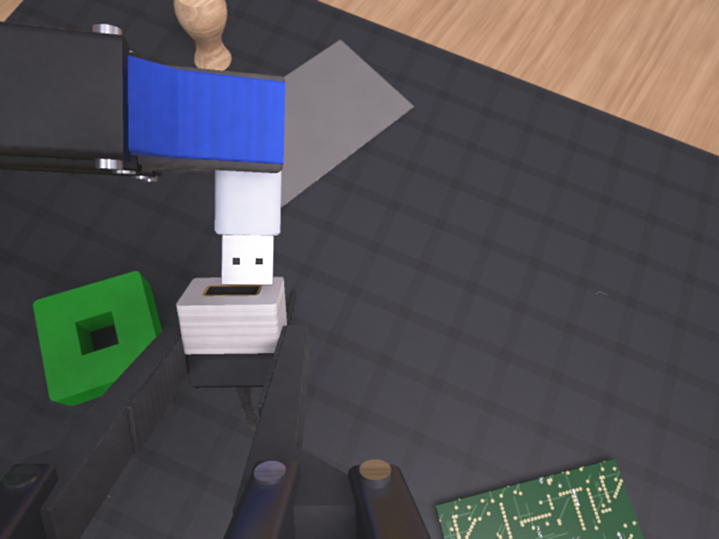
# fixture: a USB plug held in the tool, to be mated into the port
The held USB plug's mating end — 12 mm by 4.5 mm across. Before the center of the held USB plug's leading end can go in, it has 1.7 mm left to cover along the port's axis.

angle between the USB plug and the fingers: 90 degrees
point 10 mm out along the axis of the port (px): [228, 252]
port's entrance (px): [232, 290]
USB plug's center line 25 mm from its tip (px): [248, 179]
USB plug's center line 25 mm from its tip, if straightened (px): [236, 182]
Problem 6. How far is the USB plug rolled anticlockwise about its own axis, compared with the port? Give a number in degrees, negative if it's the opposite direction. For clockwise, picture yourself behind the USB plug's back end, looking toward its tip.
13
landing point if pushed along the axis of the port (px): [247, 290]
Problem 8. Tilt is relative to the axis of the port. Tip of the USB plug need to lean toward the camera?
No
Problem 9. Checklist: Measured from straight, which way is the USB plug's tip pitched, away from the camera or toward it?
The tip is pitched 16° toward the camera.
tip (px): [247, 283]
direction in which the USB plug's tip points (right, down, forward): [-0.04, 0.99, 0.11]
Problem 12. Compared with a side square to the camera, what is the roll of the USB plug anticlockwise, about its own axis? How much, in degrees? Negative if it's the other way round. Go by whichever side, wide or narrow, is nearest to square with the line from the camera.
2
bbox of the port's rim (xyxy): [204, 285, 259, 295]
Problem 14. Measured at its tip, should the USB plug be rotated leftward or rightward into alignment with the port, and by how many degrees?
Rightward, 7°
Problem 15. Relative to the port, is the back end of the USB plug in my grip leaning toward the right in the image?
Yes
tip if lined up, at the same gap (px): [231, 284]
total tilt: 17 degrees
